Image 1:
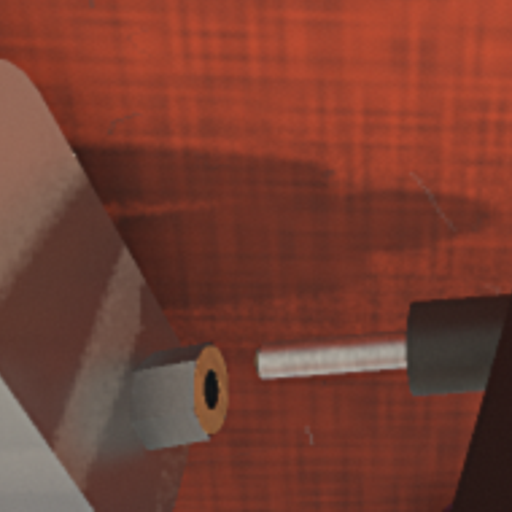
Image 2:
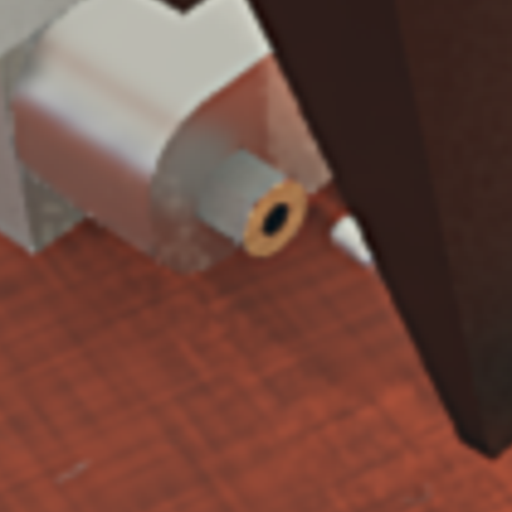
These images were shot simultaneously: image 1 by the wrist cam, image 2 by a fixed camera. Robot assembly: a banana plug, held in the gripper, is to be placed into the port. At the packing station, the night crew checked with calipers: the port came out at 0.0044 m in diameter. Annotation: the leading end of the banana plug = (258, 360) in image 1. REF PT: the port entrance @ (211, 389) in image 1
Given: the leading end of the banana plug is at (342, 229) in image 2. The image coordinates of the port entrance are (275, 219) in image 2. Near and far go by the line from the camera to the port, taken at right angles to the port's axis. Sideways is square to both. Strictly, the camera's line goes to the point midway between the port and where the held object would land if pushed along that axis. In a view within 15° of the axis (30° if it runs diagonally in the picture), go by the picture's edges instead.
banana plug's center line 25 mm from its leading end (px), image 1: (474, 343)
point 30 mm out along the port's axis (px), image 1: (460, 344)
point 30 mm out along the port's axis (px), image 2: (469, 342)
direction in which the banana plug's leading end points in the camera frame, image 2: [-0.69, -0.50, 0.53]
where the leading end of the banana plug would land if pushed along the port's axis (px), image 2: (297, 201)
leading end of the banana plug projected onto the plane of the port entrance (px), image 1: (200, 370)
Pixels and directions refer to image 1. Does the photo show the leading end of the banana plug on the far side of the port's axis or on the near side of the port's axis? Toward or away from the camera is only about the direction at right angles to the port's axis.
near side
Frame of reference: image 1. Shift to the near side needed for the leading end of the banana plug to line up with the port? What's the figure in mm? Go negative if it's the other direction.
-2.8
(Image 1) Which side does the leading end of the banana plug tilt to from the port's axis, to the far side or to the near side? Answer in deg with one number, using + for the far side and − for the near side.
-4
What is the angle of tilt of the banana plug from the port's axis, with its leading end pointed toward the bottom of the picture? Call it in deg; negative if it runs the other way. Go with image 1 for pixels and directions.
-5
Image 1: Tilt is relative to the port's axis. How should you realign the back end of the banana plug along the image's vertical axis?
Tilt it up
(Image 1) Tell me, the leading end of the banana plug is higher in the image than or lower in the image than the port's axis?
higher
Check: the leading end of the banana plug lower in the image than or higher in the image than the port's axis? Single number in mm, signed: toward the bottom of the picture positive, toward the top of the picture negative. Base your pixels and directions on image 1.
-2.2
